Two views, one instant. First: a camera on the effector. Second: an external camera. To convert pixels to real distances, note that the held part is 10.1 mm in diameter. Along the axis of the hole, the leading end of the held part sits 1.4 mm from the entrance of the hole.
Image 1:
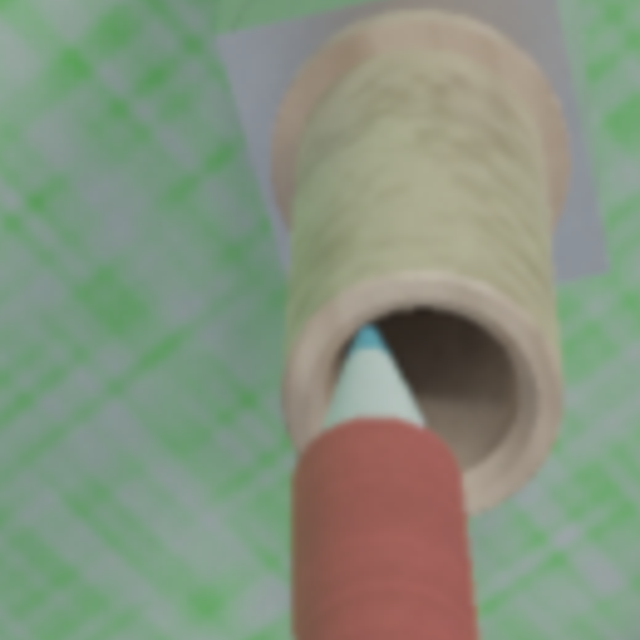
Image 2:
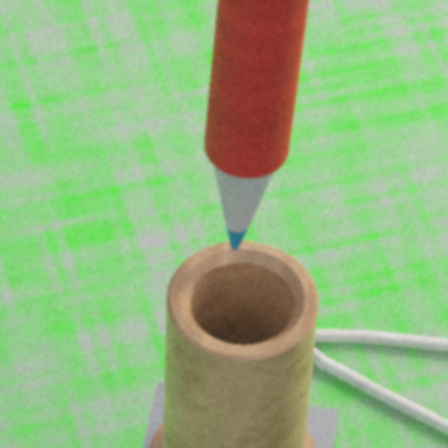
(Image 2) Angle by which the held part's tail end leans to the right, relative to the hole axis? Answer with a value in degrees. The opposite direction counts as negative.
+2
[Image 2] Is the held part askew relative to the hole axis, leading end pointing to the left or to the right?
left
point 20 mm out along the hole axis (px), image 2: (248, 190)
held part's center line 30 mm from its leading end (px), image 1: (383, 597)
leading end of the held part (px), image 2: (234, 247)
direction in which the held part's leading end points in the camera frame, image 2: [-0.10, 0.63, 0.77]
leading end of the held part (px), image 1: (366, 333)
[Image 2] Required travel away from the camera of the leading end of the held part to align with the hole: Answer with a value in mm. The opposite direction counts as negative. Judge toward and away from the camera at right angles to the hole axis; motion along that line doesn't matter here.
-6.7
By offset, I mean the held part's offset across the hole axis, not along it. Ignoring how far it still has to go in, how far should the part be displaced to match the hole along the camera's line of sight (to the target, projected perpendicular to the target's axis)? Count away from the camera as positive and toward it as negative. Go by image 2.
-6.7 mm
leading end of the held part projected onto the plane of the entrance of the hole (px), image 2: (234, 254)
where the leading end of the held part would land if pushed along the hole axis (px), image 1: (367, 323)
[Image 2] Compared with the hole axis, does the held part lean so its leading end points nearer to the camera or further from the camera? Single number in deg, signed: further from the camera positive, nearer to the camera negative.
+1
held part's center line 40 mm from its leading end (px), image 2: (260, 22)
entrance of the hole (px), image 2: (242, 297)
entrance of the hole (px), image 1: (422, 405)
